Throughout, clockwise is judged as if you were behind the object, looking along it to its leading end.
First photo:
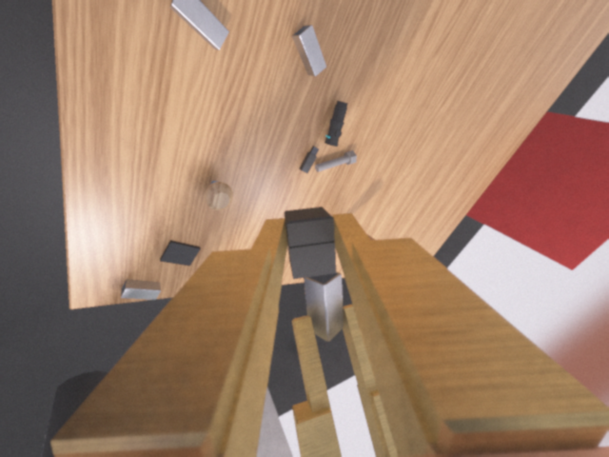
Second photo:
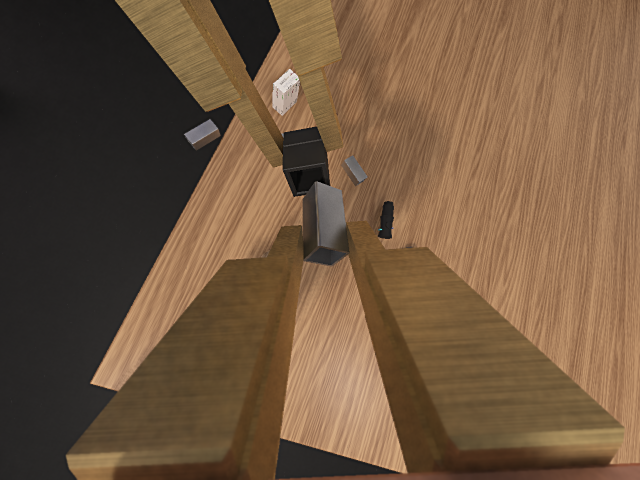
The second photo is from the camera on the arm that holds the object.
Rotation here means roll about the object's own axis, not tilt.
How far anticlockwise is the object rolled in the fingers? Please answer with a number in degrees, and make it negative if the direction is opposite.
-32
